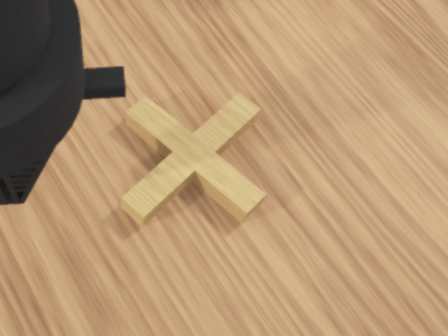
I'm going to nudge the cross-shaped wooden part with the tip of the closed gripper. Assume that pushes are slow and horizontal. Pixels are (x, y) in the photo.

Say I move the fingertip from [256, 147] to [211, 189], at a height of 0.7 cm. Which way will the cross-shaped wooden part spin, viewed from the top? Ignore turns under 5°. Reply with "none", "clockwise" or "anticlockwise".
clockwise
